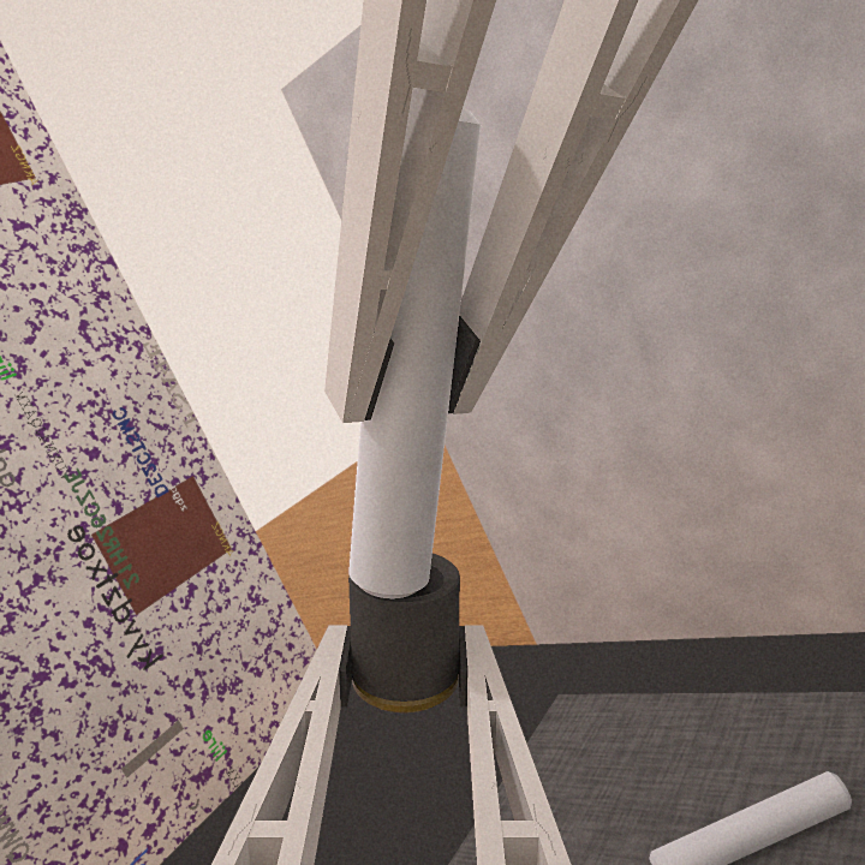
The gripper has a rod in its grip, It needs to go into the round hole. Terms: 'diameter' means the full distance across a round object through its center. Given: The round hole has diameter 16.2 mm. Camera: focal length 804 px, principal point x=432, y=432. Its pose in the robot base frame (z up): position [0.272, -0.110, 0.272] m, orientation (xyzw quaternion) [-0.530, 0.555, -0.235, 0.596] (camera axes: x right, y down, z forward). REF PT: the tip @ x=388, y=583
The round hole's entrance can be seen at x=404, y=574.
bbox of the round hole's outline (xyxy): [364, 555, 443, 594]
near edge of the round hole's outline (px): x=405, y=594
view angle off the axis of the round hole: 61°
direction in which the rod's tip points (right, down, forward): [-0.10, 0.94, 0.32]
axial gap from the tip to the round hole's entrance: 2 mm
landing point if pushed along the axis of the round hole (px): x=388, y=592
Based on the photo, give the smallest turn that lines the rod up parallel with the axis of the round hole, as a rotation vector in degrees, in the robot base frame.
[-6, -2, -1]
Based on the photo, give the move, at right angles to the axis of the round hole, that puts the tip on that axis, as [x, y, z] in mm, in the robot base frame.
[7.7, -0.7, -0.3]
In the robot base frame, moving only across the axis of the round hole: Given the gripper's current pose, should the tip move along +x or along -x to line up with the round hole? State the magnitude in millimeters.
+x, 8 mm
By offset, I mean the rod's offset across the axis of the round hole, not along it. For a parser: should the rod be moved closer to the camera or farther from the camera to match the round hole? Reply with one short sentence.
It should be moved farther from the camera.
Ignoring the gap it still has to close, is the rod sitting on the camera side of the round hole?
Yes
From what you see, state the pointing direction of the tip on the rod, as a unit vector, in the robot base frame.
[-0.03, 0.52, -0.86]
